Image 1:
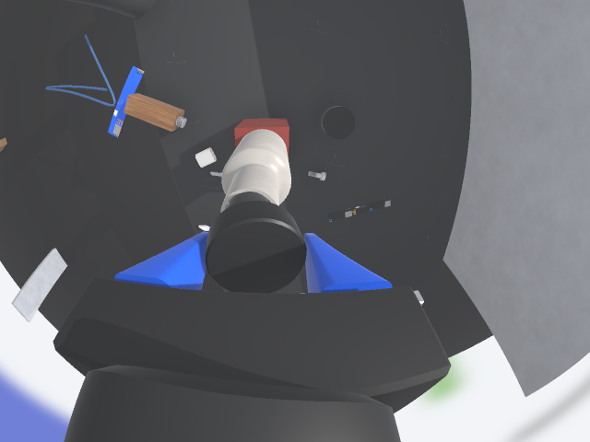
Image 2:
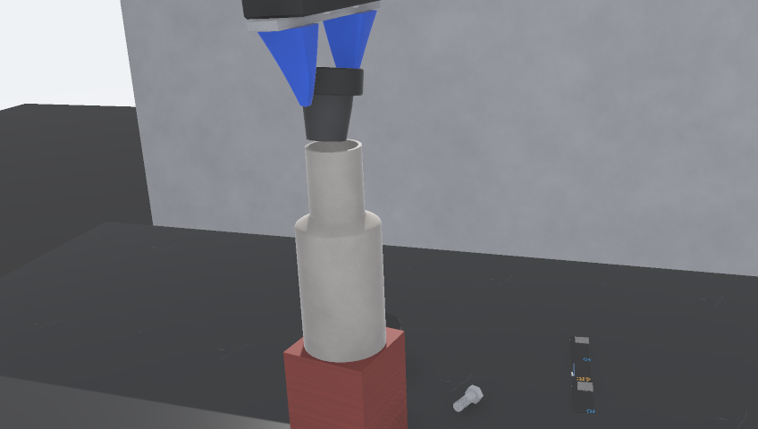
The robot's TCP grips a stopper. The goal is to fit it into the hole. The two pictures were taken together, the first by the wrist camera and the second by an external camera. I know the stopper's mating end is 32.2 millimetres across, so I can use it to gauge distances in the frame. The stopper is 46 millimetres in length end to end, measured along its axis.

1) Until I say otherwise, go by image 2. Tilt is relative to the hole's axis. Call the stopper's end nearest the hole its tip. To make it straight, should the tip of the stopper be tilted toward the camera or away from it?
The tip should be tilted 8° away from the camera.

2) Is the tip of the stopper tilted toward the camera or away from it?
toward

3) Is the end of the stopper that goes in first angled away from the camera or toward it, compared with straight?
toward

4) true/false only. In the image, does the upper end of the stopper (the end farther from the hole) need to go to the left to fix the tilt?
true

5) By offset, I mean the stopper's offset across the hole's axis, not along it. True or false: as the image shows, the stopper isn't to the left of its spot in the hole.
False

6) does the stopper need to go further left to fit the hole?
no

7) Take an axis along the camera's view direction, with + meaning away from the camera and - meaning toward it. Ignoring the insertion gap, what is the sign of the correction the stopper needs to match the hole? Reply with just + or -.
-
